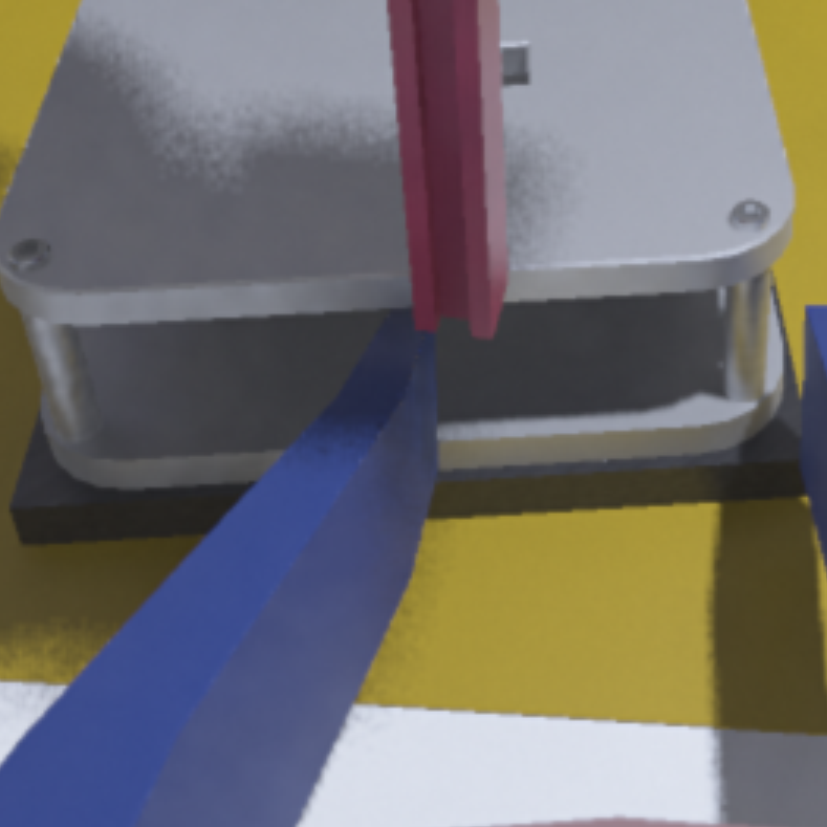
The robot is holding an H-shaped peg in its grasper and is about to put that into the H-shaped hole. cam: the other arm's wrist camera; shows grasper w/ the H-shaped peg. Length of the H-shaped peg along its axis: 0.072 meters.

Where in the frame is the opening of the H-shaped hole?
(491, 64)
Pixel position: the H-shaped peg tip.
(462, 305)
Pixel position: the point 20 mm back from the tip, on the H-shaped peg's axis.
(453, 152)
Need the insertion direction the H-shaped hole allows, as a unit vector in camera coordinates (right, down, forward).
[0.01, 0.82, 0.57]
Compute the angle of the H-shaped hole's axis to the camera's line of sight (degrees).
56 deg
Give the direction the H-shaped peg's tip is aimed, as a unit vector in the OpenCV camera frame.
[-0.02, 0.77, 0.63]
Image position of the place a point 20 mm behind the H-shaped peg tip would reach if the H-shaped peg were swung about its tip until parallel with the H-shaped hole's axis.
(447, 141)
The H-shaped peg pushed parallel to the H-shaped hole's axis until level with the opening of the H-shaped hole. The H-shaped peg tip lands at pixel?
(463, 317)
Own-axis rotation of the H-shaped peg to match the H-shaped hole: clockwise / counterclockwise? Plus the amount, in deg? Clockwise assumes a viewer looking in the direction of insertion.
Counterclockwise, 12 deg
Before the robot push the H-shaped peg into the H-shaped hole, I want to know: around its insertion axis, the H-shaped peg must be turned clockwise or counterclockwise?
Counterclockwise
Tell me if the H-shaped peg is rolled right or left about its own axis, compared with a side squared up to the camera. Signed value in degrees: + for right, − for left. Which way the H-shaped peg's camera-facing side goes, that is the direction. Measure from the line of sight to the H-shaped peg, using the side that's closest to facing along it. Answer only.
-15
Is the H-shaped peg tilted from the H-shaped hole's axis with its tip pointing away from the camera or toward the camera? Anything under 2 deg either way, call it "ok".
Away
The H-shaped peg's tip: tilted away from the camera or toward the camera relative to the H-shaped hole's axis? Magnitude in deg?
Away, 5 deg
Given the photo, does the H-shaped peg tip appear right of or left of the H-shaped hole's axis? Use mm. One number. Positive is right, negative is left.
-5
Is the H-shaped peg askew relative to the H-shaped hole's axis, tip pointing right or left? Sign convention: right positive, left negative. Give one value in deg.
-1
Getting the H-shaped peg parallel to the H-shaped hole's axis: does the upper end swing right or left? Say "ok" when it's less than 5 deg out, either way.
ok
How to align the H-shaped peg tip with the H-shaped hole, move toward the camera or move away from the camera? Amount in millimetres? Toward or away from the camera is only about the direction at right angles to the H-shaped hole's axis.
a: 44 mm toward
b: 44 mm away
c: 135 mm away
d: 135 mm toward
b
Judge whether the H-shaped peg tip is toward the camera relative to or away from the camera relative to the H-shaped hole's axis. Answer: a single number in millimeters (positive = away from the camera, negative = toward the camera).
-44
